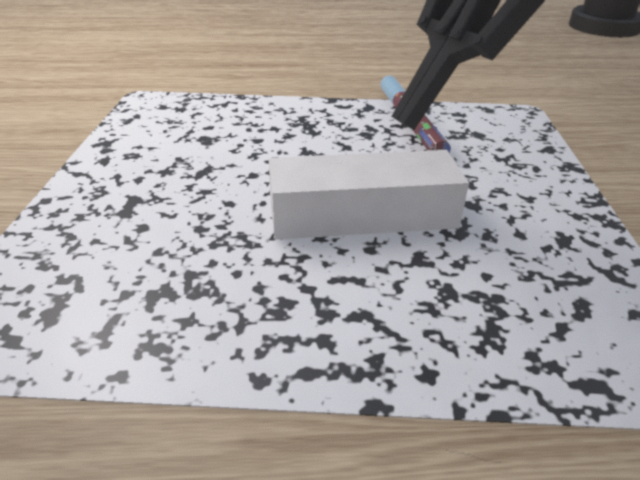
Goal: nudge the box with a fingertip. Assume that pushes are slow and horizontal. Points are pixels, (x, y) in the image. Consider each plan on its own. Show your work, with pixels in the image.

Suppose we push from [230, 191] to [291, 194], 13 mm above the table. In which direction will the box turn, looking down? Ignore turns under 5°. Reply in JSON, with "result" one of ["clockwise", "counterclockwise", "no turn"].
Center of mass: [363, 193]
The line of the push goes through the center of mass.
That leaves almost no lever to turn it.
Answer: {"result": "no turn"}

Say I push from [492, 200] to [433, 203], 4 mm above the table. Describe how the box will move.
Center of mass: [363, 193]
Looking along the push, its line passes 2 mm right of the center of mass.
That leaves almost no lever to turn it.
Answer: It slides along with almost no turn.
